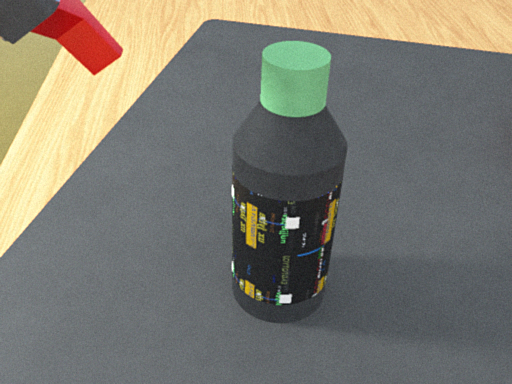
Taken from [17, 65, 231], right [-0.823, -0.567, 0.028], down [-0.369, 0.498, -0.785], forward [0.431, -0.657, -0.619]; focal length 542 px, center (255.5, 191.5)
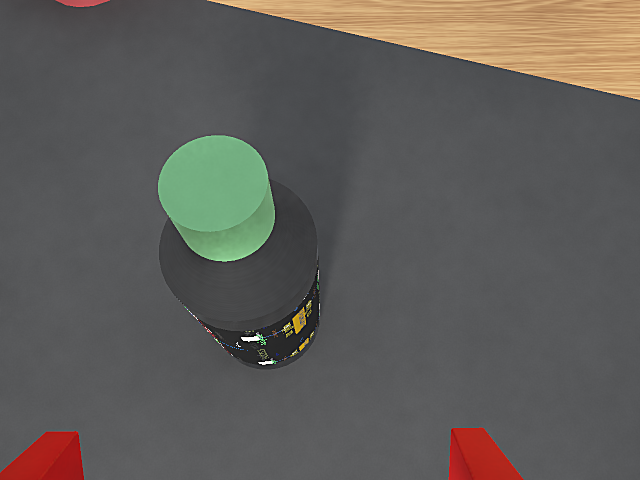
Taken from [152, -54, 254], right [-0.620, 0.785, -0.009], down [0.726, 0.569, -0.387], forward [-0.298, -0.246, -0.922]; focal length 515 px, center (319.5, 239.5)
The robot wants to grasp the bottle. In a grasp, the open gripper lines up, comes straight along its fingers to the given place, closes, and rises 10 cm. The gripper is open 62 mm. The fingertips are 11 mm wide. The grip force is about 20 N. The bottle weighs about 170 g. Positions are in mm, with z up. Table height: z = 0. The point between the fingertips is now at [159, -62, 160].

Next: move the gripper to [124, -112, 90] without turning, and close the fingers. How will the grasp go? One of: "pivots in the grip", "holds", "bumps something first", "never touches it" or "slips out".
holds
